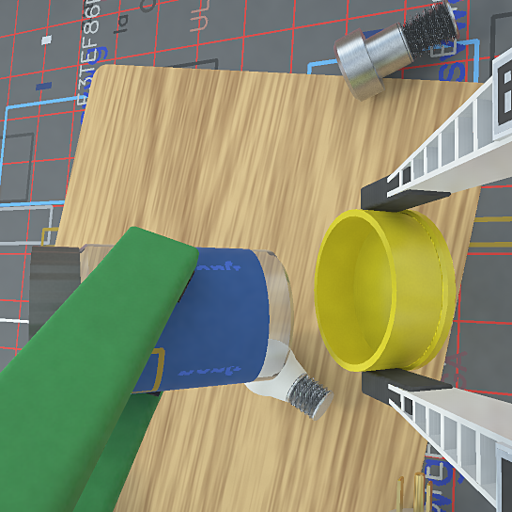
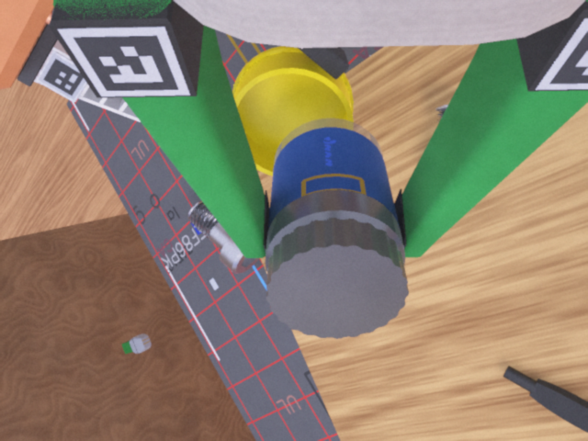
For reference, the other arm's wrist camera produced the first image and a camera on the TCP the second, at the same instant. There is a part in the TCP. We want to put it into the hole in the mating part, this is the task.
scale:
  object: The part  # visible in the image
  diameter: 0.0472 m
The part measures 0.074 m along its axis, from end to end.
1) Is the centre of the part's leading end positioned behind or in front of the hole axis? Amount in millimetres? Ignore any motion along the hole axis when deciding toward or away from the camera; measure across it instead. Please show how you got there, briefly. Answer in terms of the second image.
The second image: leading end at (328, 164), hole at (291, 128)
The first image: leading end at (270, 314), hole at (349, 290)
Let g be the gap along the axis, d the offset away from the second image's camera, and s the offset to the right in the second image
s ≈ 16.6 mm
In the second image it looks 14.8 mm out along the axis: 0.49 g + 0.87 d - 0.06 s = 14.8
In the first image it looks 29.1 mm out along the axis: 0.86 g + 0.35 d + 0.37 s = 29.1
Solving: g = 25.0 mm, d = 4.0 mm
=> Behind, 4.0 mm
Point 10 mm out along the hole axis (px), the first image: (325, 290)
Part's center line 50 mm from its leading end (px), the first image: (122, 318)
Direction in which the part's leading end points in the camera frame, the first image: [0.88, 0.00, 0.48]
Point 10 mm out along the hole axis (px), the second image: (290, 139)
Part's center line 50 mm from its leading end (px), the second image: (333, 243)
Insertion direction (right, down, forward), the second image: [0.02, -0.65, 0.76]
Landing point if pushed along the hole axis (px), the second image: (326, 135)
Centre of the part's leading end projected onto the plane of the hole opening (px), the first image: (330, 312)
